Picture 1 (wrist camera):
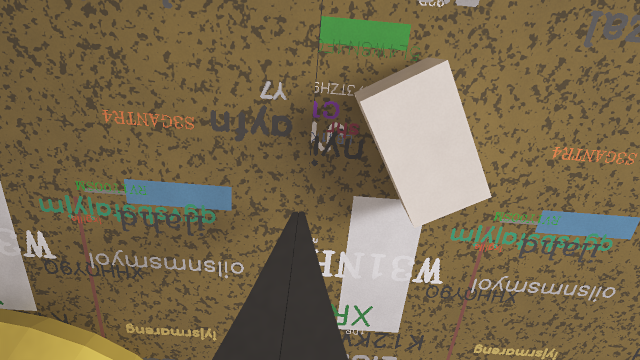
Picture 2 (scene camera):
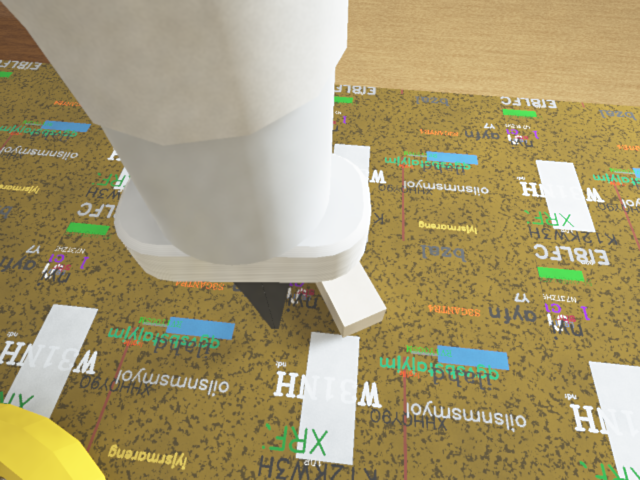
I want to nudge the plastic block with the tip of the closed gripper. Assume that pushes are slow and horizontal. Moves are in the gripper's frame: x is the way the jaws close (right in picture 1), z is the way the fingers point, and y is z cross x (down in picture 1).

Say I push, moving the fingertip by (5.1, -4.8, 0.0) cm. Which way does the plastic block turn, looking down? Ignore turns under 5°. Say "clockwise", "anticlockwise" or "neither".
clockwise

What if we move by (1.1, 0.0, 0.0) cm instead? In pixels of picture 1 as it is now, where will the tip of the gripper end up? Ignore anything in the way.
(323, 214)

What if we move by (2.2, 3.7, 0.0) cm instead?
(347, 281)

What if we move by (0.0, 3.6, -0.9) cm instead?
(301, 293)

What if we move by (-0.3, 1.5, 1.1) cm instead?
(295, 231)

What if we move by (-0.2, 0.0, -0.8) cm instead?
(293, 224)

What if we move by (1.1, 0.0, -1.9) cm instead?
(324, 236)
